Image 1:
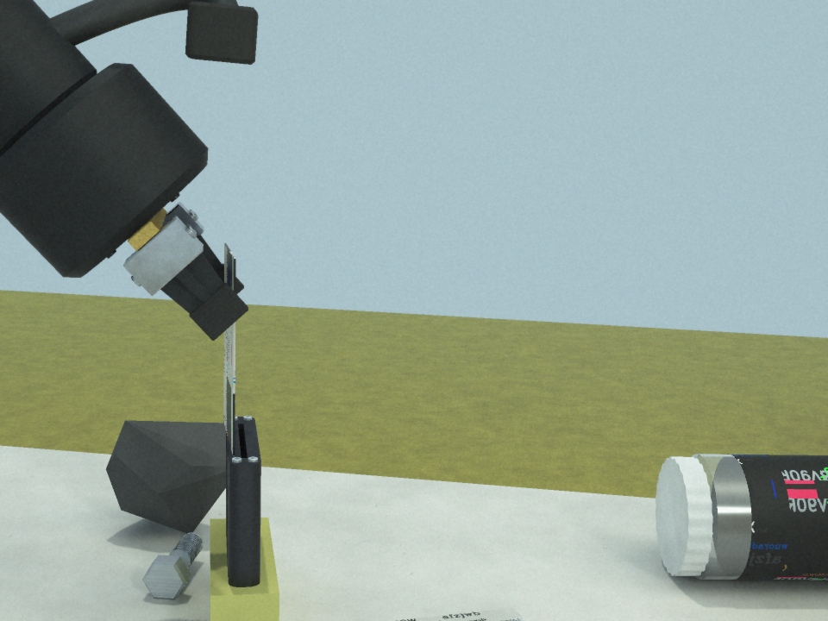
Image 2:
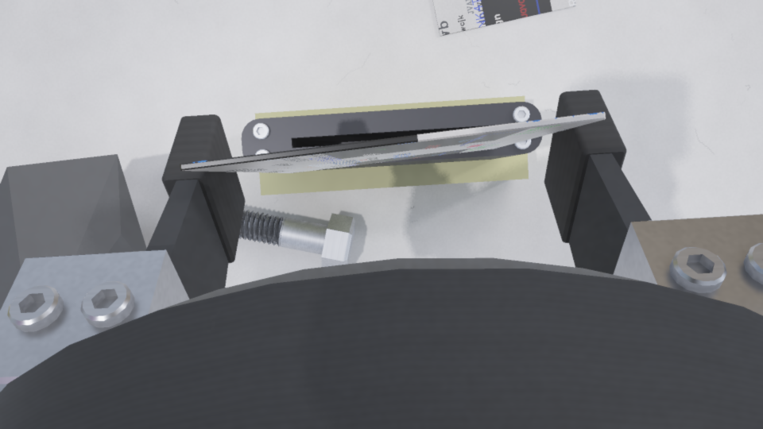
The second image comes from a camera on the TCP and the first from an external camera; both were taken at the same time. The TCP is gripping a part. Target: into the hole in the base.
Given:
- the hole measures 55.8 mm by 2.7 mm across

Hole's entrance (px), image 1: [242, 439]
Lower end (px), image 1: [229, 438]
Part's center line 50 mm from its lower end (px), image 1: [229, 330]
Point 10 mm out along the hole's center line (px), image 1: [242, 418]
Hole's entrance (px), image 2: [396, 136]
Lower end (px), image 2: [391, 159]
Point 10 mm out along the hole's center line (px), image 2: [397, 133]
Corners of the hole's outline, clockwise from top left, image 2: [291, 138], [502, 124], [503, 134], [292, 148]
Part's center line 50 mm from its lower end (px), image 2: [391, 152]
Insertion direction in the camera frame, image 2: [0.02, -0.06, 1.00]
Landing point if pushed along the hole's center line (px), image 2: [391, 159]
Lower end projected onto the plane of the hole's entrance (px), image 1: [229, 439]

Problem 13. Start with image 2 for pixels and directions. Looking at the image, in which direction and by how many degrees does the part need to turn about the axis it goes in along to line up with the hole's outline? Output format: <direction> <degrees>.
clockwise 3

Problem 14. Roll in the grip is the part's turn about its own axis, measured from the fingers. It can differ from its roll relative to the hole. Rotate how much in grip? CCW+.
-3°

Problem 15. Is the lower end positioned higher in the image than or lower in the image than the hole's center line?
Lower

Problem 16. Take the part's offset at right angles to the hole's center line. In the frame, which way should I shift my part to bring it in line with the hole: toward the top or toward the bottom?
top

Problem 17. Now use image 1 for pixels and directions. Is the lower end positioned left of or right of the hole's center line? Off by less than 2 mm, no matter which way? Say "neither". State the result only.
Left

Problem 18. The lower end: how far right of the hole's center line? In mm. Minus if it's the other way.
-6.0
